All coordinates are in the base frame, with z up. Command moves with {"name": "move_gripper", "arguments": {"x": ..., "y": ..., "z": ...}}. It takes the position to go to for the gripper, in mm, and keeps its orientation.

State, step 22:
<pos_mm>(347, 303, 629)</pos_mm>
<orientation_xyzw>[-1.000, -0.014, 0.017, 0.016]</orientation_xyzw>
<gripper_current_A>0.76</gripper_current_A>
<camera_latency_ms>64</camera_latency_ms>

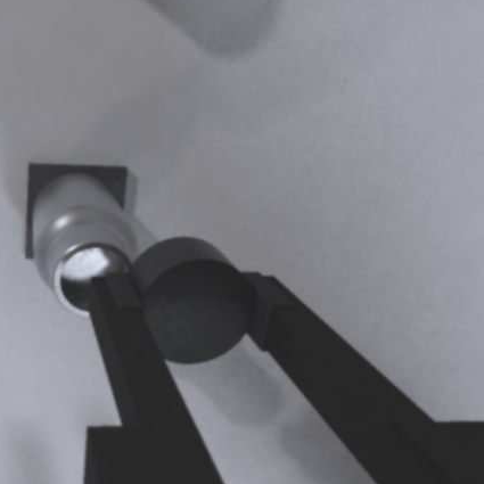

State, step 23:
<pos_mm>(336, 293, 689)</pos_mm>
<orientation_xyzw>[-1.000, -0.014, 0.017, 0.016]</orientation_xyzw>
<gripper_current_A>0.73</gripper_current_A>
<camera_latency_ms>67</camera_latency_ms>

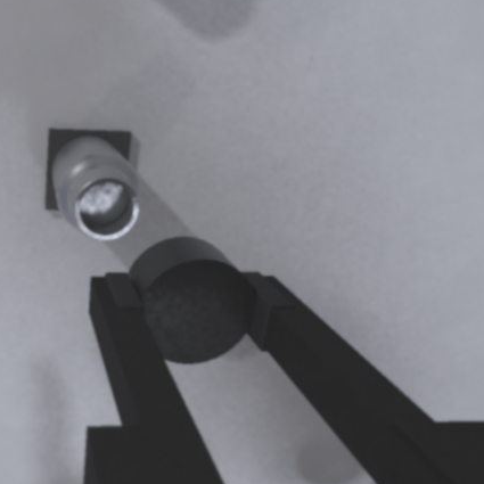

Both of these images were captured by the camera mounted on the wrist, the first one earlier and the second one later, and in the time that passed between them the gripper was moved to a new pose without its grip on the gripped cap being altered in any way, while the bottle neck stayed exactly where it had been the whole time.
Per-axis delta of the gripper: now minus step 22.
(-11, -10, 60)
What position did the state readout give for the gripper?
(336, 293, 689)
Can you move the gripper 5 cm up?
{"name": "move_gripper", "arguments": {"x": 336, "y": 293, "z": 739}}
